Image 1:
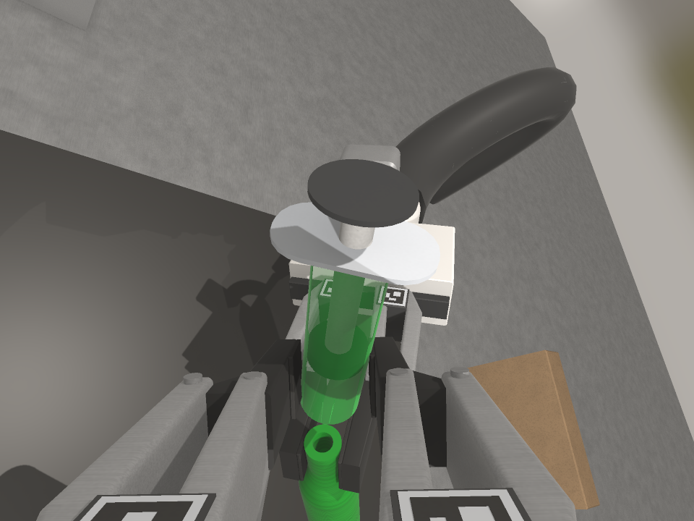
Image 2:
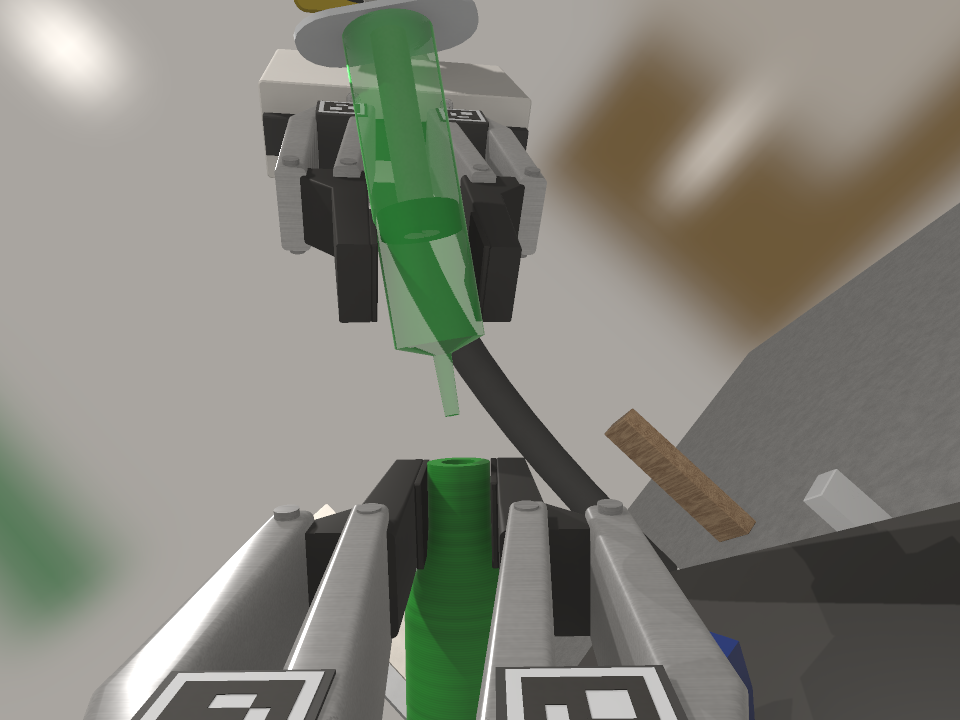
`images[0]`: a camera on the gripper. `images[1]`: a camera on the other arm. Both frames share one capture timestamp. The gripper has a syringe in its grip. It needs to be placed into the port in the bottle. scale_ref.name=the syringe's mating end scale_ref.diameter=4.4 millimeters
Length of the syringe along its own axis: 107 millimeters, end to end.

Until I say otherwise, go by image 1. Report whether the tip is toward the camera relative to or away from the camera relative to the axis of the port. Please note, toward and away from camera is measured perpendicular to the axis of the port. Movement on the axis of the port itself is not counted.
Away
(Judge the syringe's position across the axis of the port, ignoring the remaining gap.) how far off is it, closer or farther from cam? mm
farther, 2.9 mm
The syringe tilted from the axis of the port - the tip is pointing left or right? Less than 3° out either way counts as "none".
Left
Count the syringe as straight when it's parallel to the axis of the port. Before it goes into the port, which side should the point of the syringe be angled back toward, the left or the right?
It should be angled back toward the right.
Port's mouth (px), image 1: (322, 442)
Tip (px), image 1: (325, 420)
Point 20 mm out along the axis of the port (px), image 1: (318, 417)
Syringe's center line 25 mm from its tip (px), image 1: (331, 385)
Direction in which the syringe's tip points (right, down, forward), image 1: [-0.11, 0.74, 0.66]
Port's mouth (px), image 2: (458, 461)
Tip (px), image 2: (452, 415)
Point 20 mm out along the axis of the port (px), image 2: (456, 379)
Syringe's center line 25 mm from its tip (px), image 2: (434, 311)
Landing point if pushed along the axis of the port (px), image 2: (453, 463)
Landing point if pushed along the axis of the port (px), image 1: (327, 434)
